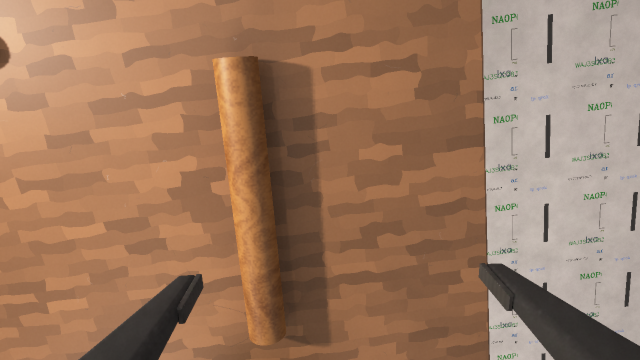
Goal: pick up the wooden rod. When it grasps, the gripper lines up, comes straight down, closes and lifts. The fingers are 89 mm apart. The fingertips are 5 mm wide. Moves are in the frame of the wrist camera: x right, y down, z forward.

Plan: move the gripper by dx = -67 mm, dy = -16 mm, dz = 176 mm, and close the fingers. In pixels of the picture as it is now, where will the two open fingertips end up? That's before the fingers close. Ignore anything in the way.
(184, 201) and (299, 197)

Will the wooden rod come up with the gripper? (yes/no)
yes

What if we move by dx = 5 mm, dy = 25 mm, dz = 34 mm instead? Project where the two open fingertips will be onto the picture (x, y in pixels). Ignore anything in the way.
(240, 321) and (457, 313)

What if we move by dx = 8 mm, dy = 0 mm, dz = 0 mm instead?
(227, 280) and (503, 270)
